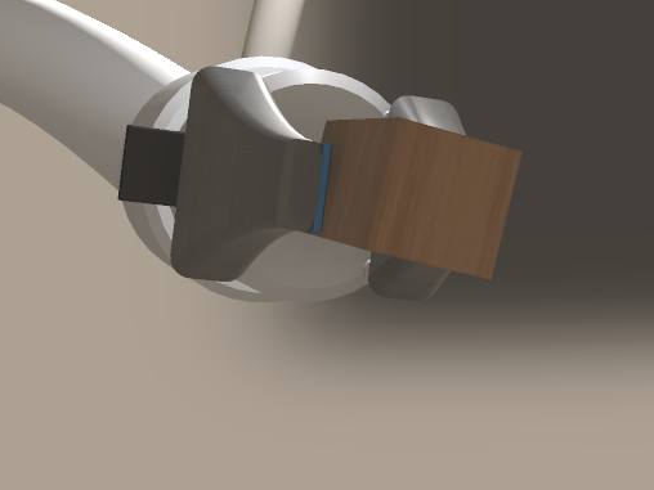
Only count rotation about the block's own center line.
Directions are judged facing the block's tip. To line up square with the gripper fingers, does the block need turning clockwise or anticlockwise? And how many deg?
anticlockwise, 7°
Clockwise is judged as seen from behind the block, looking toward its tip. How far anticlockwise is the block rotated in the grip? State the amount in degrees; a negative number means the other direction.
7
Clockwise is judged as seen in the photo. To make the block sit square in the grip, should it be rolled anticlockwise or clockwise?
anticlockwise
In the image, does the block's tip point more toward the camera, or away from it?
toward
